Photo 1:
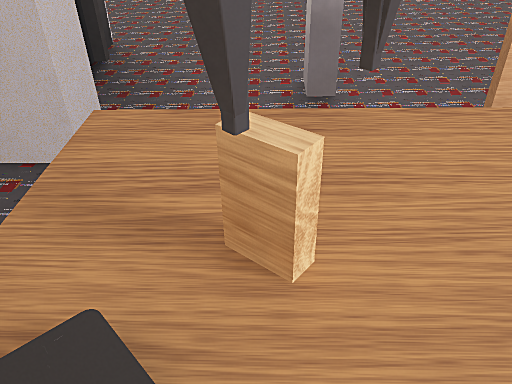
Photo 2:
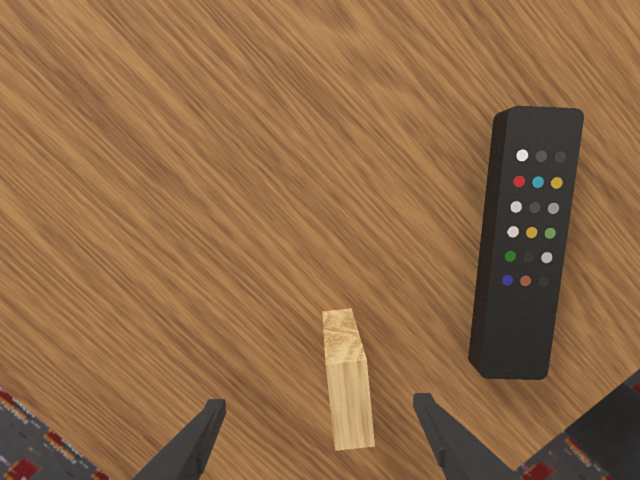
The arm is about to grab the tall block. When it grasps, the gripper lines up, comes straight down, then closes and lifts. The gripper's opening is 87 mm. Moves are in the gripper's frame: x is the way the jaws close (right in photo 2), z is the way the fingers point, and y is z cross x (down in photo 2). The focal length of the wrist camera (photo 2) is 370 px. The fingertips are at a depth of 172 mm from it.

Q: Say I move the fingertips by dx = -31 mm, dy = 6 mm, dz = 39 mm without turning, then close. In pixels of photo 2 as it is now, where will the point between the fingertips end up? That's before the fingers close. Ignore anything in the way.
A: (264, 375)

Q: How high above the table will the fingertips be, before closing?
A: 56 mm

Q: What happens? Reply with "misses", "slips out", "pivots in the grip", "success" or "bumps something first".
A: bumps something first
